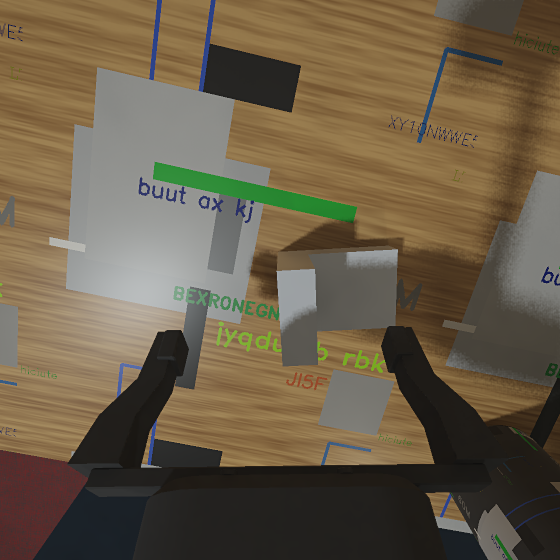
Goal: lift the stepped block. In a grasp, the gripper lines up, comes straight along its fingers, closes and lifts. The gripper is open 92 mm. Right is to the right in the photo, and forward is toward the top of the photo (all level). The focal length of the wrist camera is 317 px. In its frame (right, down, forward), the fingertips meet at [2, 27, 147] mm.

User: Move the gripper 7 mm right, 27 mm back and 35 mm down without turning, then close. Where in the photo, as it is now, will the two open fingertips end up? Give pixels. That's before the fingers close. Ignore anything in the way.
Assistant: [218, 356] and [373, 353]

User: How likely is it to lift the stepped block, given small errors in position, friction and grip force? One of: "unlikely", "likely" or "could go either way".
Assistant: unlikely
